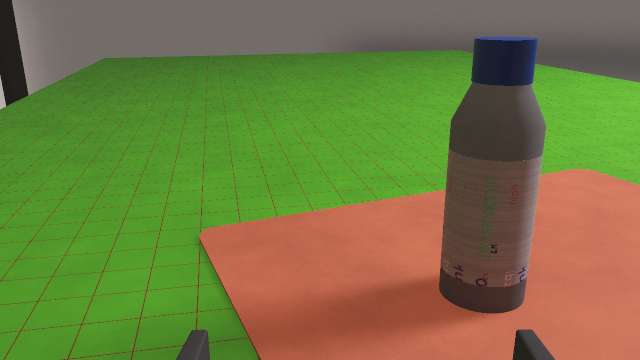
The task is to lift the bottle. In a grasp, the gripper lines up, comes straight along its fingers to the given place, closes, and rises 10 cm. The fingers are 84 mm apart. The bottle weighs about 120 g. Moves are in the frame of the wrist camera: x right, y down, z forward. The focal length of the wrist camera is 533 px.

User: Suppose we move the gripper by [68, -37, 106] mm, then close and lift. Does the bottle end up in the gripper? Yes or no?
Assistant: No
